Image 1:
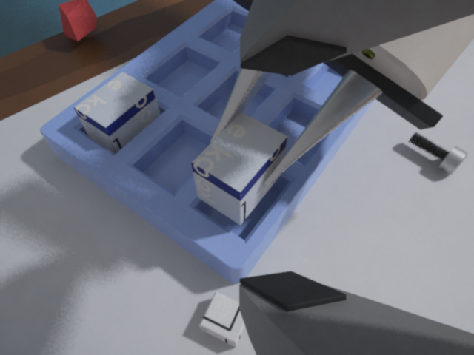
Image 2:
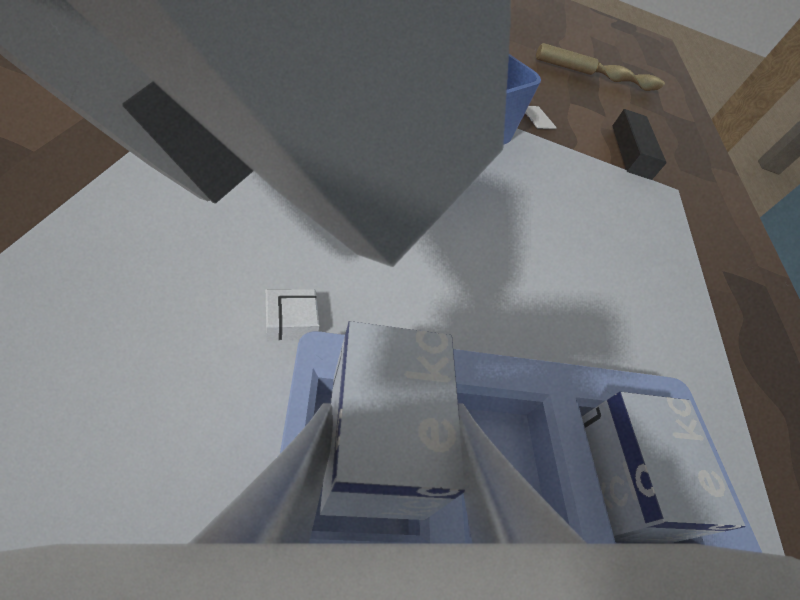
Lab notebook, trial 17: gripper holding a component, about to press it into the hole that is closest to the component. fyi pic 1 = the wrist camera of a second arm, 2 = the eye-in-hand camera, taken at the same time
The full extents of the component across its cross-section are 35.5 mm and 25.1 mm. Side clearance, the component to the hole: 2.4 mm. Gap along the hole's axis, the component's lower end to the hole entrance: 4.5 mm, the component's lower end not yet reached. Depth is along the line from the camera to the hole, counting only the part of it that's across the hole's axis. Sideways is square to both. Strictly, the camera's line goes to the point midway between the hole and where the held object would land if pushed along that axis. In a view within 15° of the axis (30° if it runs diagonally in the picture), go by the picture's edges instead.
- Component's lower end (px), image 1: [240, 185]
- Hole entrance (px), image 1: [243, 191]
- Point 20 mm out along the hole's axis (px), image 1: [243, 168]
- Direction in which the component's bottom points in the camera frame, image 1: [0.01, 0.57, 0.82]
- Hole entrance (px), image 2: [366, 447]
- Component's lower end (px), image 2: [375, 442]
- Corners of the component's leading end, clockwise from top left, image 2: [333, 376], [419, 385], [424, 520], [319, 515]
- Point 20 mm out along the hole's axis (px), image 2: [382, 419]
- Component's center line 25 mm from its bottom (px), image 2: [398, 404]
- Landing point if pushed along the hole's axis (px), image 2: [372, 448]
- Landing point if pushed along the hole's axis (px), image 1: [240, 190]
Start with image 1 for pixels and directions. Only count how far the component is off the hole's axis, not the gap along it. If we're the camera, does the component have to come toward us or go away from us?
toward us
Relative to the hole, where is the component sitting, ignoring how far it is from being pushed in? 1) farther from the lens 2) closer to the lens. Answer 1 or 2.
1
